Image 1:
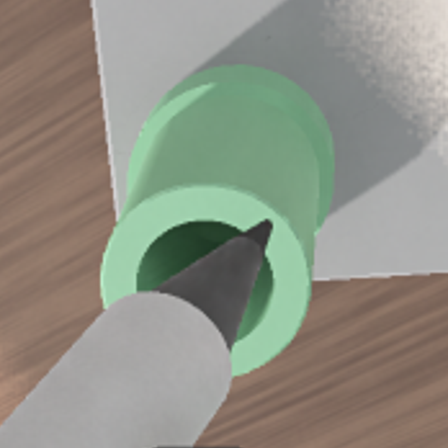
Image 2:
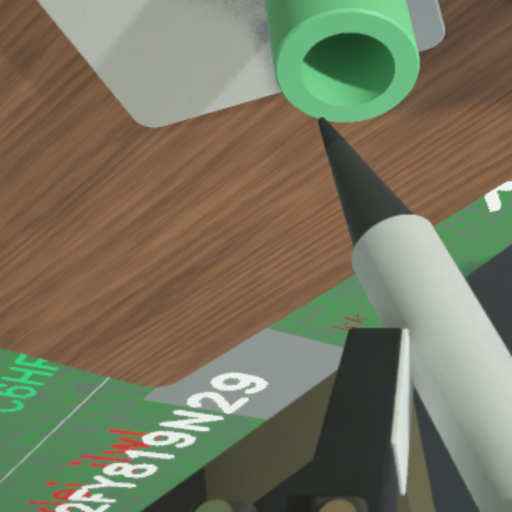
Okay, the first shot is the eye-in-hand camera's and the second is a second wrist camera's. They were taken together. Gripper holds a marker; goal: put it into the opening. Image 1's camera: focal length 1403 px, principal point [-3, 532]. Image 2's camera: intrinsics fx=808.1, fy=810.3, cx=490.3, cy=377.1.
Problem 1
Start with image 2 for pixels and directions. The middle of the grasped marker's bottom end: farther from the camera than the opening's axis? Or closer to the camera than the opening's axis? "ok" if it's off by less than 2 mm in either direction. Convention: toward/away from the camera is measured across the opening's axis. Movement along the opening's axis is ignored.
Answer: farther

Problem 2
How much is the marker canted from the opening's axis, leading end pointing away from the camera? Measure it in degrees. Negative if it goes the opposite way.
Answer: 6

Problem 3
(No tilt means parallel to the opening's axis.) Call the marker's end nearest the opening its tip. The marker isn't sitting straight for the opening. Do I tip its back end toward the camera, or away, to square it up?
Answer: Away

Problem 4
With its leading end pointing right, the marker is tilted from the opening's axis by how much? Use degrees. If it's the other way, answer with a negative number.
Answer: -14

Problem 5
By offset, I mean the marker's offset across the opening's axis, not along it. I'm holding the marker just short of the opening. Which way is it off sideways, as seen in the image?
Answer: Left.

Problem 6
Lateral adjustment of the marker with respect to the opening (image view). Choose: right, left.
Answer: Right
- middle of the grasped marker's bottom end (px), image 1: [267, 225]
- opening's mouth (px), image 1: [204, 286]
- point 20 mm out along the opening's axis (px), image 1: [188, 352]
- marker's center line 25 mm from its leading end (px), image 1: [195, 316]
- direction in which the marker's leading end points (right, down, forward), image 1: [0.45, -0.55, 0.70]
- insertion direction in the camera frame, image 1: [0.21, -0.53, 0.82]
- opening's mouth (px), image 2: [348, 71]
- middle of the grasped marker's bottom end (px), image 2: [321, 120]
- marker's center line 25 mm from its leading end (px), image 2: [370, 208]
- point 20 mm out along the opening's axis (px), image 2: [364, 155]
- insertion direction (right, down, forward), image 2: [-0.21, -0.89, 0.41]
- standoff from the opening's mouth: 2 mm
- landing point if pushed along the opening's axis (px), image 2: [320, 113]
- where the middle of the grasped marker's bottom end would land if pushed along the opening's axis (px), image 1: [267, 220]
